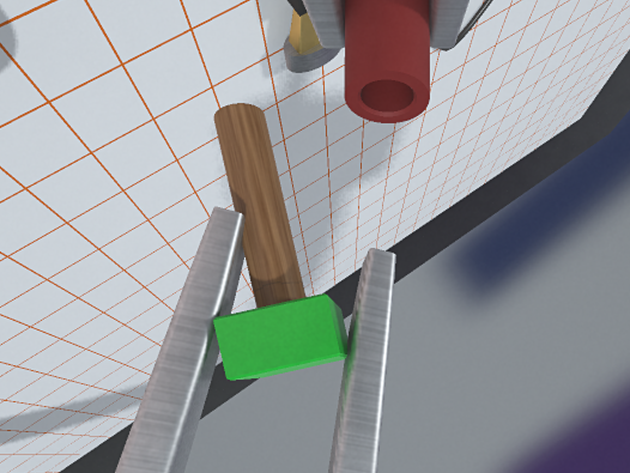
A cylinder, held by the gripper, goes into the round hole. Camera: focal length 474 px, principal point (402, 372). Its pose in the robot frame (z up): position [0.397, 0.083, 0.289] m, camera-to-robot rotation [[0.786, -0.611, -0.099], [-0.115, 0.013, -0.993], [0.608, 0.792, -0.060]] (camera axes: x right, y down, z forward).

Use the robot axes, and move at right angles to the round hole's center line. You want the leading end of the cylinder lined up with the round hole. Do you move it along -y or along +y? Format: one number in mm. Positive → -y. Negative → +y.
0.7
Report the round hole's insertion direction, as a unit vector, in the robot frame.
[0.61, -0.06, -0.79]
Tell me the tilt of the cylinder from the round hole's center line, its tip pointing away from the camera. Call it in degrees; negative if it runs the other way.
-1
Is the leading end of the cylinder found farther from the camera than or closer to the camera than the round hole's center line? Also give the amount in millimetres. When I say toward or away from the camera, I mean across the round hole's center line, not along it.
8.6 mm farther
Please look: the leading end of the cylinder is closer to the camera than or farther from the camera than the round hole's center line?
Farther
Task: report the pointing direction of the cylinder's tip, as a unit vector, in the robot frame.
[0.43, 0.03, -0.90]
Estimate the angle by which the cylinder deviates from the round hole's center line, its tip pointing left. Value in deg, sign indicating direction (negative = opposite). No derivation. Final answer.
13
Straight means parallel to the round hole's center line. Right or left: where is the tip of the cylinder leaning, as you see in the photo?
left
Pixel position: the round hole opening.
(387, 99)
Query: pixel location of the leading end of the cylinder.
(239, 117)
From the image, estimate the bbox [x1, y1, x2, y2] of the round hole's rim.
[360, 81, 413, 114]
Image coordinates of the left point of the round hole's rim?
(360, 96)
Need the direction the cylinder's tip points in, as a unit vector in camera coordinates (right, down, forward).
[-0.22, -0.98, -0.01]
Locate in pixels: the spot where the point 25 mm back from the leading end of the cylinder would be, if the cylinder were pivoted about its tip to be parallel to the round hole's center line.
(237, 236)
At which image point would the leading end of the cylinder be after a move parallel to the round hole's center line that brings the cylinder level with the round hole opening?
(239, 107)
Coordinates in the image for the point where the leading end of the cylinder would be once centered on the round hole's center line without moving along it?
(387, 109)
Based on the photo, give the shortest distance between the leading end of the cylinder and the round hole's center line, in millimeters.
30.8
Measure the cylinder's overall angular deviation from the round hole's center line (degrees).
13
